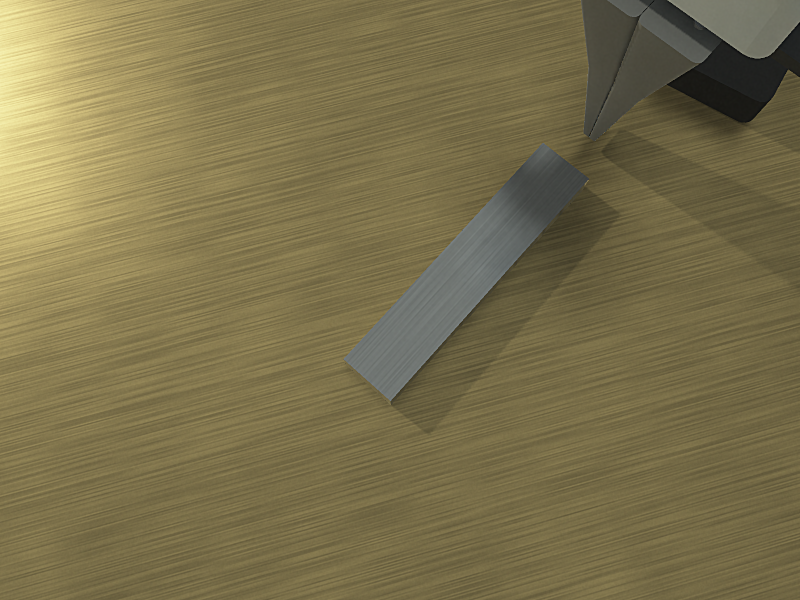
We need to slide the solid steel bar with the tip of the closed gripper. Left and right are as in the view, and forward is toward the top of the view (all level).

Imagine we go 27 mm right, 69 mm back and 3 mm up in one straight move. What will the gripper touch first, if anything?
Nothing
